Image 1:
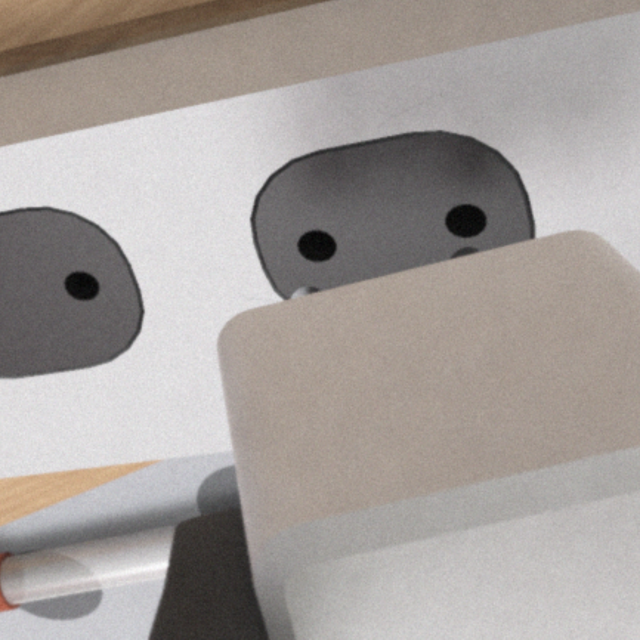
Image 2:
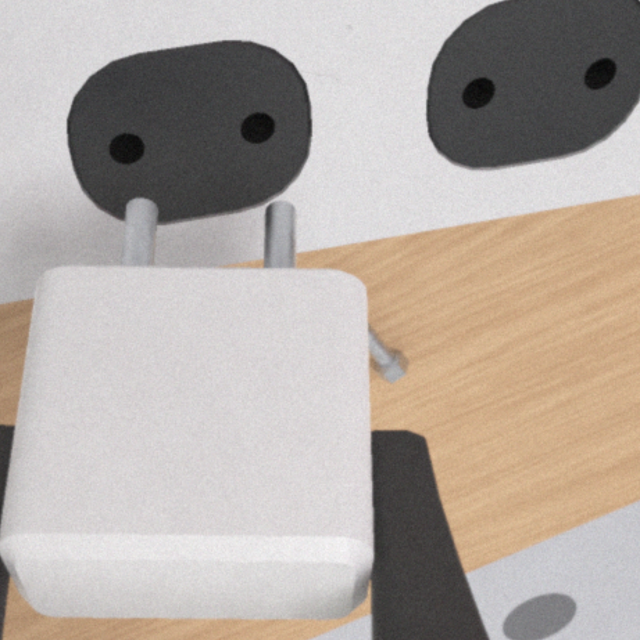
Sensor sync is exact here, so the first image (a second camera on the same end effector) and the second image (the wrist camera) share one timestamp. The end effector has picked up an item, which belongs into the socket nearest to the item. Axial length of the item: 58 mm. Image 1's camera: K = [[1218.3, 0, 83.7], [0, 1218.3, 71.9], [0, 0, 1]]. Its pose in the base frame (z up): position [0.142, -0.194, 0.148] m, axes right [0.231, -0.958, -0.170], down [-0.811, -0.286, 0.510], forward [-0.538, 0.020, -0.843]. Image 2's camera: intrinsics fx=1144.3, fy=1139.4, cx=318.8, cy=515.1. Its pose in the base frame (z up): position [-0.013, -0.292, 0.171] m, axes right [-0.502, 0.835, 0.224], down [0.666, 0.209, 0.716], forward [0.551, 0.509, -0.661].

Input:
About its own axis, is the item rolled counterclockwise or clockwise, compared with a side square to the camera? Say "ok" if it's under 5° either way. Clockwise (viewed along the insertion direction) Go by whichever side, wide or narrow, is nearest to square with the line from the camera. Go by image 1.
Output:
clockwise
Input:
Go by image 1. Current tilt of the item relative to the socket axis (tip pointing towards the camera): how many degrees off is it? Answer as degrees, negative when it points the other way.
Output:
-12
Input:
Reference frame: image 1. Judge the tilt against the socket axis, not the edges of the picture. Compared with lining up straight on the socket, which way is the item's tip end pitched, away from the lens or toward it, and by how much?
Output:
Away from the lens, 12°
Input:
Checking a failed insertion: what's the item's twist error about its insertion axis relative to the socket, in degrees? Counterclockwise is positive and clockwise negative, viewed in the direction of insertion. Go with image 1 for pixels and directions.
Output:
-2°
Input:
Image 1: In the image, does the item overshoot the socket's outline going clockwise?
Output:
Yes.
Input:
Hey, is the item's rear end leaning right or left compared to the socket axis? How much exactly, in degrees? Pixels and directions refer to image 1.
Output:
right, 11°
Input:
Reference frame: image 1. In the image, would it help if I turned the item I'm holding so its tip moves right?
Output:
Yes
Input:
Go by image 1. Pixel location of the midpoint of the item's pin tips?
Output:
(386, 282)
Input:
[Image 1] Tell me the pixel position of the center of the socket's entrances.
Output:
(390, 233)
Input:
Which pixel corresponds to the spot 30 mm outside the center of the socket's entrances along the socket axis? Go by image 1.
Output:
(397, 392)
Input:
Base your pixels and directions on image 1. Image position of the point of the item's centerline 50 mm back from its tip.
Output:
(521, 540)
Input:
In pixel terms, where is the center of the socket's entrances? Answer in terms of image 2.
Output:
(192, 138)
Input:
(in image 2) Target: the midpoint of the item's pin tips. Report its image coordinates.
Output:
(211, 208)
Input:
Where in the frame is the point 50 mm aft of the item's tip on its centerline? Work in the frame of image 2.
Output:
(193, 528)
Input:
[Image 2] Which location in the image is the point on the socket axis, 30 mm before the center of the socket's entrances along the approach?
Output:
(230, 270)
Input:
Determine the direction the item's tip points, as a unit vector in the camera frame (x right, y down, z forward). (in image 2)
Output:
[0.00, -0.88, 0.47]
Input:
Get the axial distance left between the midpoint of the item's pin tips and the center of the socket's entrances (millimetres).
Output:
13.5 mm
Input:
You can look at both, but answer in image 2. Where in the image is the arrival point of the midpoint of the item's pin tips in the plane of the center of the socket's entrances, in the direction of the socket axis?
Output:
(196, 152)
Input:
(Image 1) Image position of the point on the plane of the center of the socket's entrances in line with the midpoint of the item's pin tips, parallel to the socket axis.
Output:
(384, 219)
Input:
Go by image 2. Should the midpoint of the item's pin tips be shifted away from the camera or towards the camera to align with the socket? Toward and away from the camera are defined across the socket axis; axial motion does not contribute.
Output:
towards
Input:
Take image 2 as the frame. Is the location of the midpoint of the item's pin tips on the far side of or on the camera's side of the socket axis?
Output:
far side
